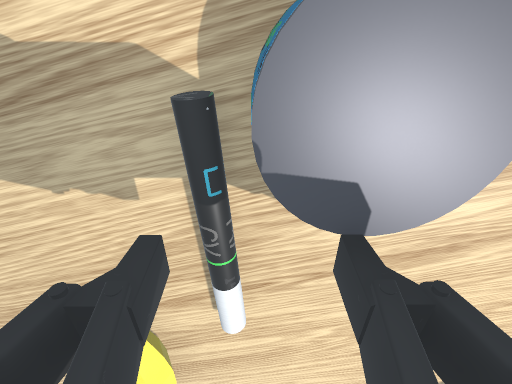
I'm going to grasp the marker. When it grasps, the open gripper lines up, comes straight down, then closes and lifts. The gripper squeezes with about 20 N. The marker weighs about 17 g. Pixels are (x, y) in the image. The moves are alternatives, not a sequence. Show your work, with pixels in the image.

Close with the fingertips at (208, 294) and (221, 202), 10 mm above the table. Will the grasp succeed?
Way in: a finger hits the marker at (205, 191).
Answer: No.

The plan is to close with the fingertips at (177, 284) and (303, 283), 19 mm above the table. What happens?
Way in: clear.
Between the pads: nothing. They close 3 mm short of it.
Answer: The fingers miss it, and close on air.

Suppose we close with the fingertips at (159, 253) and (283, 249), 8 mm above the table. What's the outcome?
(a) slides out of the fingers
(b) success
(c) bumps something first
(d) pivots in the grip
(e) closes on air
Way in: clear.
The fingers overlap it by 8 mm from their tips.
Width at the pads: 16 mm
Once gripped, the pads press on it head-on.
Weight: about 17 g
Center of mass: (218, 239), 9 mm horizontally from the middle of where it's gripped
The pads can hold that.
Answer: b
